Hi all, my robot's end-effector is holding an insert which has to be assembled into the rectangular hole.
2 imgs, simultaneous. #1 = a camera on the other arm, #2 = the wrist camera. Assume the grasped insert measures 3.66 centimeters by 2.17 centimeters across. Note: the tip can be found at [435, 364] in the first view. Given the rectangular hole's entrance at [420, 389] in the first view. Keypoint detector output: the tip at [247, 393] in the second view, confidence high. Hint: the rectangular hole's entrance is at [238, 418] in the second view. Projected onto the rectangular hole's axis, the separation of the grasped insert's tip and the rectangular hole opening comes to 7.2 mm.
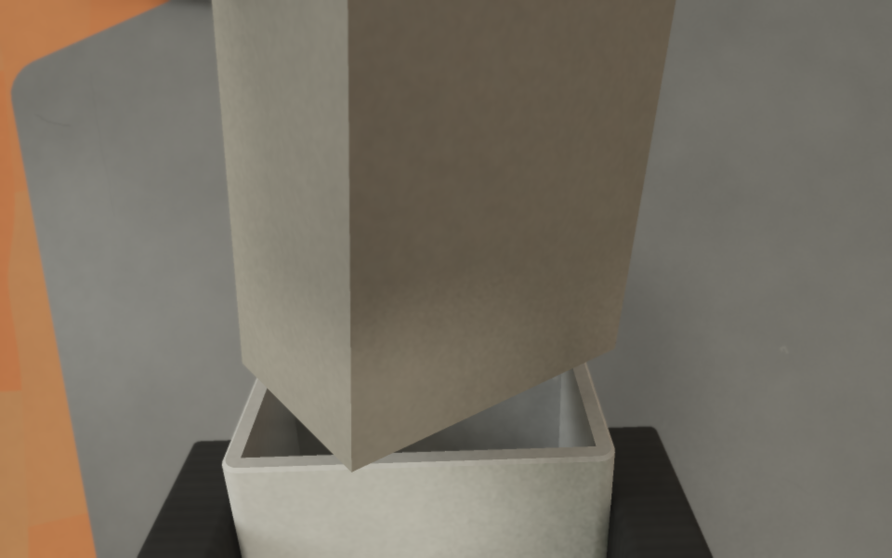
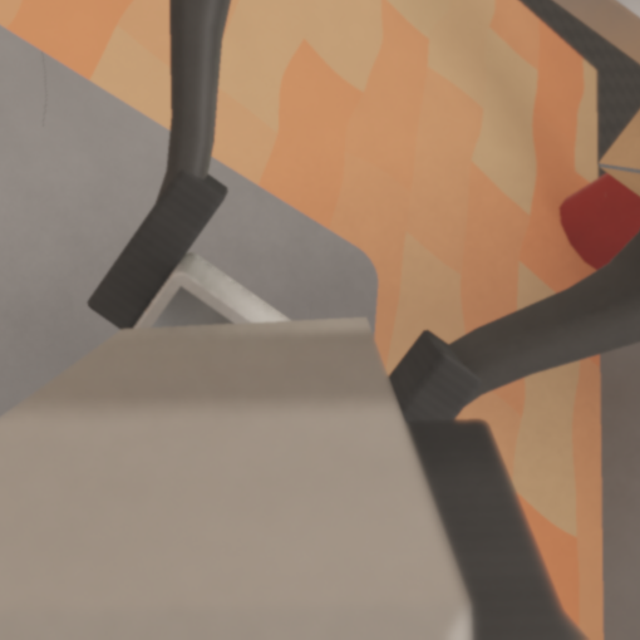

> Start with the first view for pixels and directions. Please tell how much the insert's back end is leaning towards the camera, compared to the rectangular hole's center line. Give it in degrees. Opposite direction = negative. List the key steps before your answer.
If it were straight, the insert would be seen about 58° from end-on
It's seen about 57° from end-on
Its back end leans 58 - 57 = 1° nearer to the camera, so its tip points further from the camera
Answer: 1
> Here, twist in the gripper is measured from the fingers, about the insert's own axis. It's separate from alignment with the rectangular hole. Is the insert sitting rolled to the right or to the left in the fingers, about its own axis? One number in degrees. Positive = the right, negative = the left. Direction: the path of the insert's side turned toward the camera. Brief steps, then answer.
Across its tip, its midline runs from [302, 417] to [540, 322]
Square in the fingers, that would run from [300, 415] to [542, 324]
So it's rolled about 1° to the right
Answer: 1
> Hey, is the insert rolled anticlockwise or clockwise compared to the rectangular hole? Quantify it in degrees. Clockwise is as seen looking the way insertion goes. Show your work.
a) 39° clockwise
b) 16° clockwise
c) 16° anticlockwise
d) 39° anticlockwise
Across its tip, its midline runs from [302, 417] to [540, 322]
Matched to the rectangular hole, that would run from [284, 358] to [584, 370]
So it's rolled about 39° anticlockwise
Answer: d
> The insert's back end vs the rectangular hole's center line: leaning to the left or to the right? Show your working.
Tip at [435, 364]
30 mm back along its center line: [449, 99]
If it were straight, that would be at [422, 99]
The difference has a component of 26.8 px to the right
At about 10.4 px/mm, that's 26.8 / 10.4 = 2.6 mm
Its back end leans asin(2.6 / 30) = 5° that way, so its tip points to the left
Answer: Right
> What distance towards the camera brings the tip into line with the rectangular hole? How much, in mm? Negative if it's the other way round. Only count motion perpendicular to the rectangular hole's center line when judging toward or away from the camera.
-5.9
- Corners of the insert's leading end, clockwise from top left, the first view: [258, 373], [489, 293], [598, 355], [355, 470]
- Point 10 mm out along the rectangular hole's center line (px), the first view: [416, 319]
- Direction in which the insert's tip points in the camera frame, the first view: [-0.05, 0.90, 0.44]
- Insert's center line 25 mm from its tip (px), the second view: [233, 434]
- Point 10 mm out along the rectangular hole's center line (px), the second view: [237, 437]
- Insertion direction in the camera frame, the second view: [0.04, -0.13, 0.99]
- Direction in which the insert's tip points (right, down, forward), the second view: [0.11, -0.08, 0.99]
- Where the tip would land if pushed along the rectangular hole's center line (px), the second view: [247, 381]
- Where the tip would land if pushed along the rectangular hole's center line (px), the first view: [438, 416]
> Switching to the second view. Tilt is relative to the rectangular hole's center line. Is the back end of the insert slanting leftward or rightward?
It slants leftward.
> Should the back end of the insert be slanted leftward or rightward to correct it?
It should be slanted rightward.
